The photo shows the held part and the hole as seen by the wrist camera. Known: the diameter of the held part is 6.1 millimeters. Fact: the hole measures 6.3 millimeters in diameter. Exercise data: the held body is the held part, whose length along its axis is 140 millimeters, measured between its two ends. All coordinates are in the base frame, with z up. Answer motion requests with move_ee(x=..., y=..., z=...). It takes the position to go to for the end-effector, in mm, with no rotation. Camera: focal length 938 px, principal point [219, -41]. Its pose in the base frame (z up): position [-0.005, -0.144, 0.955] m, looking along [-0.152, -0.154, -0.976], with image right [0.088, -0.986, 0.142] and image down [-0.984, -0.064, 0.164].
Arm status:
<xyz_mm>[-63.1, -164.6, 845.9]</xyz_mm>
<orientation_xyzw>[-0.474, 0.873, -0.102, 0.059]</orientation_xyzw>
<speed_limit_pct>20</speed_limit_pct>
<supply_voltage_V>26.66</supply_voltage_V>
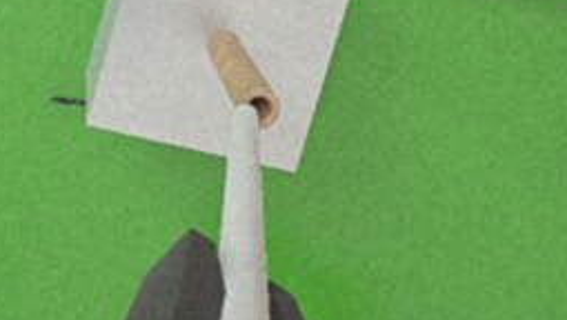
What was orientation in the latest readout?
[-0.474, 0.873, -0.102, 0.059]
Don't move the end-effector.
move_ee(x=-63.1, y=-164.6, z=845.9)
